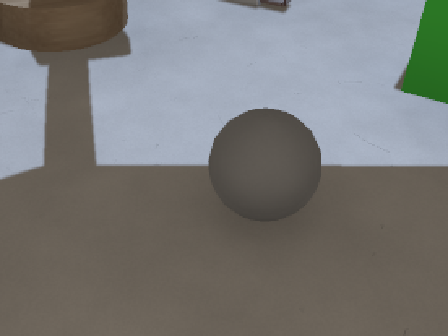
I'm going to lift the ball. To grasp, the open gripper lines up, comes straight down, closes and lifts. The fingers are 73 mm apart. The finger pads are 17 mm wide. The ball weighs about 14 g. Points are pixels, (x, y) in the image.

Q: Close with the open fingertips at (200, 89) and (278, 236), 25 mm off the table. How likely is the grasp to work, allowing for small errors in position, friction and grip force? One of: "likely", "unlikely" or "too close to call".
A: too close to call
